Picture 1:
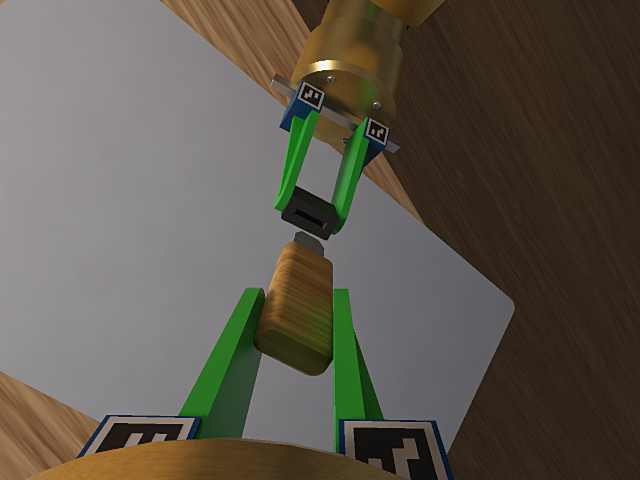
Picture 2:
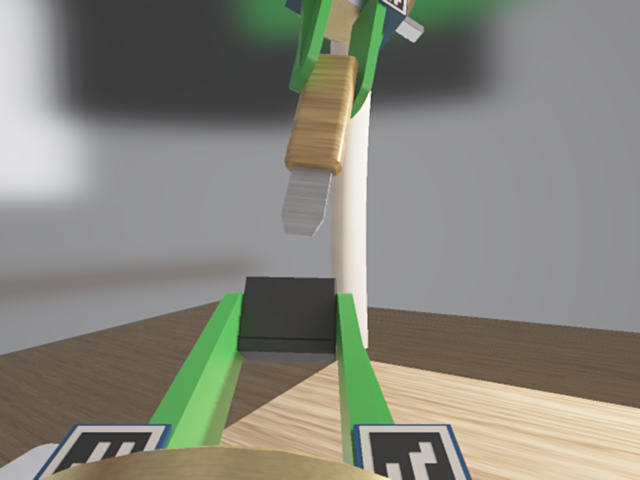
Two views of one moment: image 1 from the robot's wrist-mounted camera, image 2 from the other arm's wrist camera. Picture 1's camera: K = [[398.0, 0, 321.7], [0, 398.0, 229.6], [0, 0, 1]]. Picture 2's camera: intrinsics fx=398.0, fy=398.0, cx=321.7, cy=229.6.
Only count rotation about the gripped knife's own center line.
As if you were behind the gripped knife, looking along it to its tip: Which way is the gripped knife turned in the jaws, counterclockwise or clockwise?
Clockwise

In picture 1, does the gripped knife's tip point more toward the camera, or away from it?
Away
